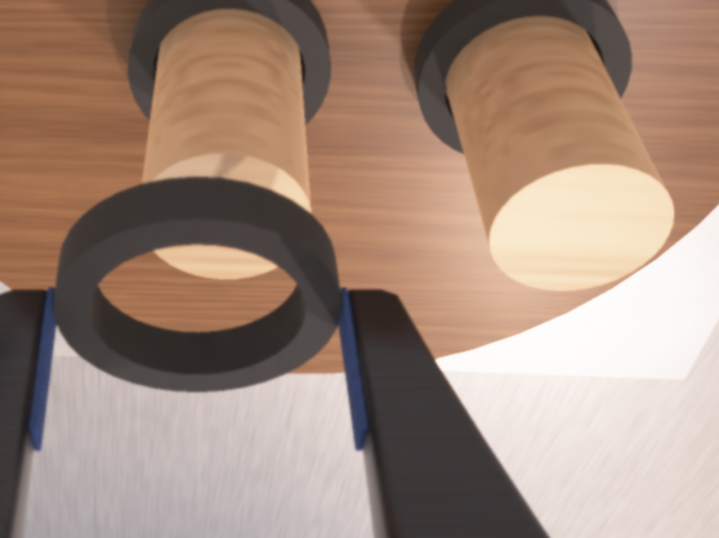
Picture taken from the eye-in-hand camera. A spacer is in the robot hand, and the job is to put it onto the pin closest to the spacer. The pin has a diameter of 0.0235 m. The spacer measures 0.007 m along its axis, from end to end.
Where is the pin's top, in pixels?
(224, 220)

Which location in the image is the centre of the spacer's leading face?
(197, 271)

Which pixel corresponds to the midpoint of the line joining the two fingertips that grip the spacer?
(197, 299)

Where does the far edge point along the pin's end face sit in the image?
(221, 279)

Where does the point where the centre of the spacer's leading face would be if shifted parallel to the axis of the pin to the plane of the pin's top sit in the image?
(201, 191)

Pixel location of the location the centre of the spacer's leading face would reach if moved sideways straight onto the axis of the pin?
(221, 300)

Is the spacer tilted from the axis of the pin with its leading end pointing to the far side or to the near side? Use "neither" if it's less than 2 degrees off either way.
near side

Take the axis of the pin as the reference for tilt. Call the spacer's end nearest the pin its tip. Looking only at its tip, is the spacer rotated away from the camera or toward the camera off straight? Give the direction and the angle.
Toward the camera, 4°

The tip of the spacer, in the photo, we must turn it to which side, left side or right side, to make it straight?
right

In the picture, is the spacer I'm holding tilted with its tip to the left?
Yes

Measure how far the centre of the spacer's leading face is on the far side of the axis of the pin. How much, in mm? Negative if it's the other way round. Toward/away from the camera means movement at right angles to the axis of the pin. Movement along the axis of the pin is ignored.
-5

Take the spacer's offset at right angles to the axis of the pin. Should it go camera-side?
No.
